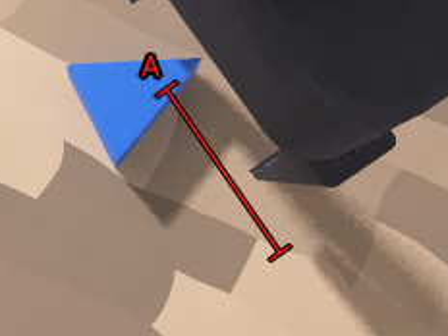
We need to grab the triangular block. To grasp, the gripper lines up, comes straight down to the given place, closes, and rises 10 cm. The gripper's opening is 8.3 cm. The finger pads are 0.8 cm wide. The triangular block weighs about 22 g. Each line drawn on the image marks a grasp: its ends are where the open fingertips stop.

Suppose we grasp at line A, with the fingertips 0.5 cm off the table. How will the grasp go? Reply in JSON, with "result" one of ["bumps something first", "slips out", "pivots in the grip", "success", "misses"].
{"result": "bumps something first"}
